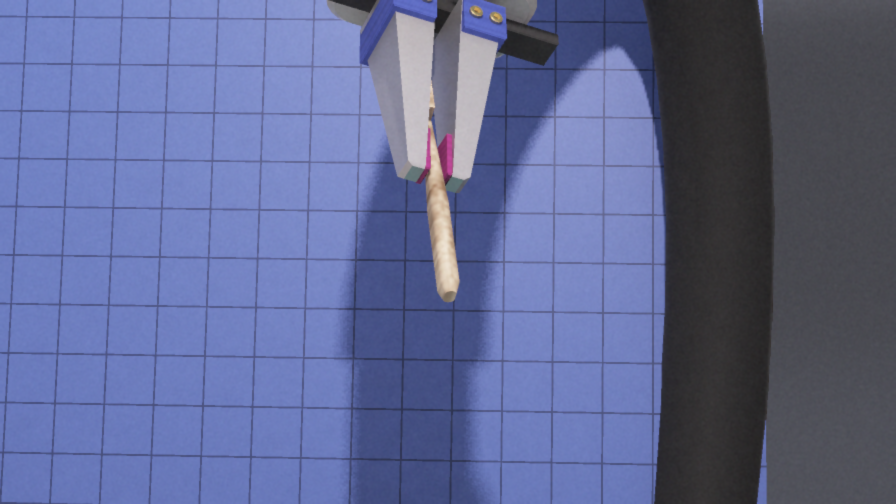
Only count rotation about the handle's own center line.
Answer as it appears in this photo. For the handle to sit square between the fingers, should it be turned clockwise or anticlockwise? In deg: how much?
Clockwise, 12°

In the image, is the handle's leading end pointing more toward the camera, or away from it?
Toward
